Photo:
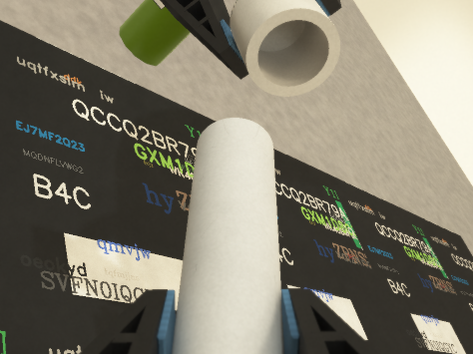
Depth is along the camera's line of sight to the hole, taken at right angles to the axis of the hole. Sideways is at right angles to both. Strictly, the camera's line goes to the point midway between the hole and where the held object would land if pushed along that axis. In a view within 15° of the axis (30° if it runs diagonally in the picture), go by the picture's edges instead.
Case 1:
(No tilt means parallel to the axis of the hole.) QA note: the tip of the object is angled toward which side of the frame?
Right

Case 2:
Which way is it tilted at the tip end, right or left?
right

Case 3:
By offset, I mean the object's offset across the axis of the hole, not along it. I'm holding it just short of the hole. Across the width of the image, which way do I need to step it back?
To the right.

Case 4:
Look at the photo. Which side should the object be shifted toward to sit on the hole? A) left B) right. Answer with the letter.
B

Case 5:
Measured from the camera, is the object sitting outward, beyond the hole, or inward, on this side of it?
Outward
